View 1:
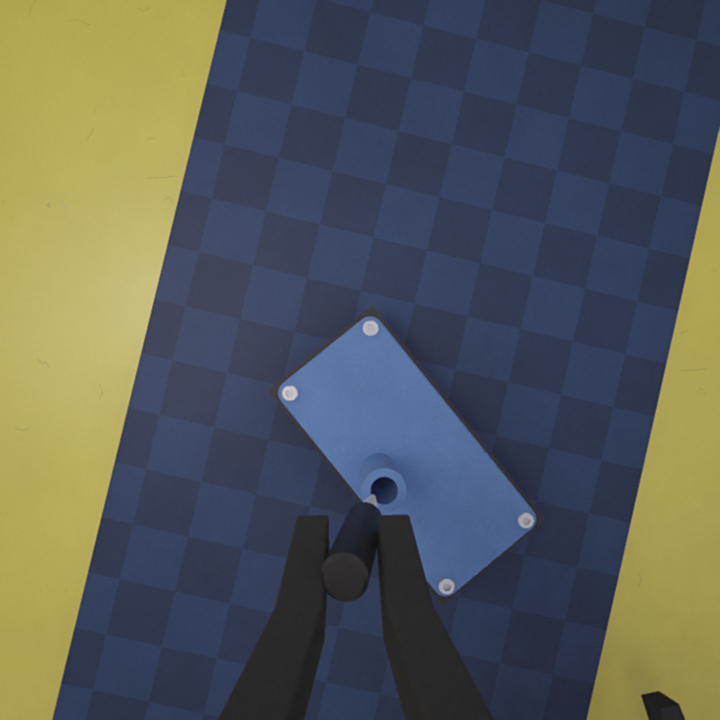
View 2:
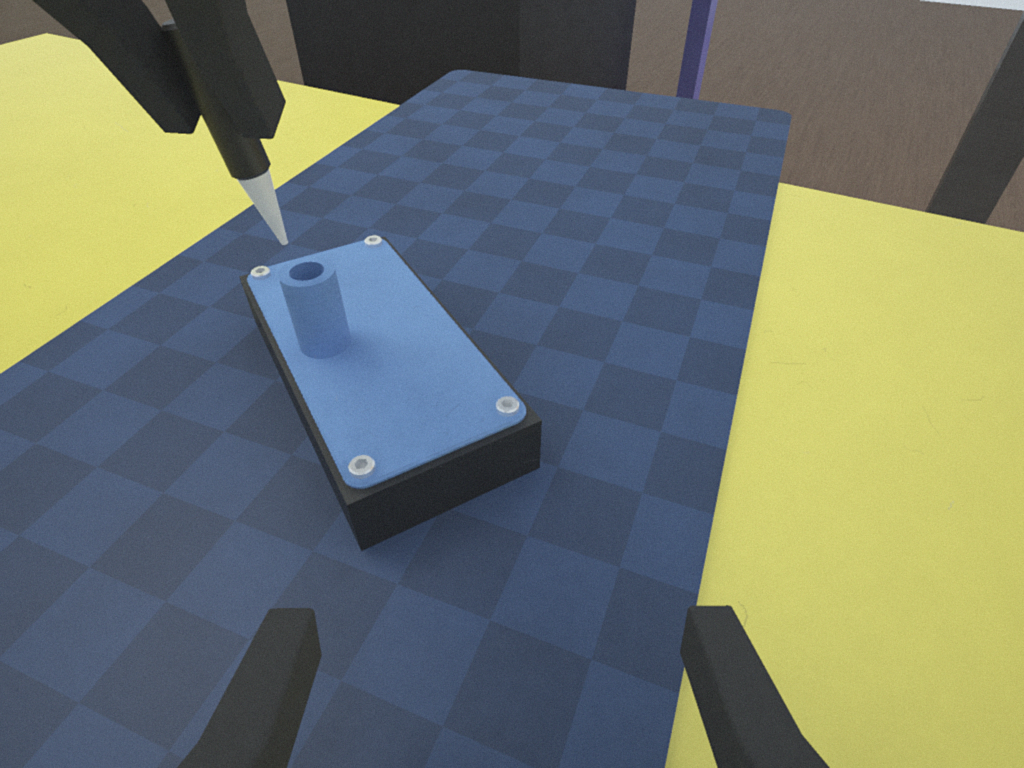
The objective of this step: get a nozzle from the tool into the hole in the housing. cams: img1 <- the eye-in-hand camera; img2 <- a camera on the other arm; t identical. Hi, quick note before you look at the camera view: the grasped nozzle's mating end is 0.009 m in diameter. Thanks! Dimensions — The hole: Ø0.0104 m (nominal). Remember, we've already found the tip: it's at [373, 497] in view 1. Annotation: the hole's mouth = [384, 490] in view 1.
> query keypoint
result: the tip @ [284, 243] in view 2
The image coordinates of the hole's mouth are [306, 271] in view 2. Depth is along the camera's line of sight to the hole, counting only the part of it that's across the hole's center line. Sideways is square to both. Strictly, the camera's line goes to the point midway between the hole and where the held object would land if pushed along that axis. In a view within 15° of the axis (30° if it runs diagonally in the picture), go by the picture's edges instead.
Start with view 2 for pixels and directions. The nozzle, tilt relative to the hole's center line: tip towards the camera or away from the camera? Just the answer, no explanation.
Towards

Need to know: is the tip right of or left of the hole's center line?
Left

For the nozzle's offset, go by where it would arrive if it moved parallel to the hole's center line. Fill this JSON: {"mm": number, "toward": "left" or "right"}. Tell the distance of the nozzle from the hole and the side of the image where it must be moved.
{"mm": 3.8, "toward": "right"}

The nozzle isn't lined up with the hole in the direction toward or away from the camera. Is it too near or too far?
Too far

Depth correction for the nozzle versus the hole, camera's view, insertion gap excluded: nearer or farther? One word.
nearer

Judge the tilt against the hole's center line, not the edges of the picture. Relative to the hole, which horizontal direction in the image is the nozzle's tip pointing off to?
Right

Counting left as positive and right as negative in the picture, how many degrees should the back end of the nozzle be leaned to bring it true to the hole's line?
-8°

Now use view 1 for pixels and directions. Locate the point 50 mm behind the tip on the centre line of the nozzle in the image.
[349, 561]

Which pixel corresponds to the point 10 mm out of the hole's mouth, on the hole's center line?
[386, 499]

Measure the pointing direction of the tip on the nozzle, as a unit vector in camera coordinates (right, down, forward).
[0.14, 0.01, 0.99]

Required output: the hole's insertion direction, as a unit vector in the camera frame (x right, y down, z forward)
[-0.03, 0.01, 1.00]

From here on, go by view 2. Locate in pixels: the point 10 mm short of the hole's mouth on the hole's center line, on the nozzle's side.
[298, 241]

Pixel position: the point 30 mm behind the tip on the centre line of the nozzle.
[238, 141]

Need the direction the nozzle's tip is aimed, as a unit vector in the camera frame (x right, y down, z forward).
[0.17, 0.73, 0.66]

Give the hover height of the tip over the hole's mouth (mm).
8.8 mm

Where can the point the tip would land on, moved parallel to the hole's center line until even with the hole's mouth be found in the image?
[292, 269]

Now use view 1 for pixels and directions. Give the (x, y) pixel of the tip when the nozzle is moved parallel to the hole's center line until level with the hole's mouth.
[371, 489]
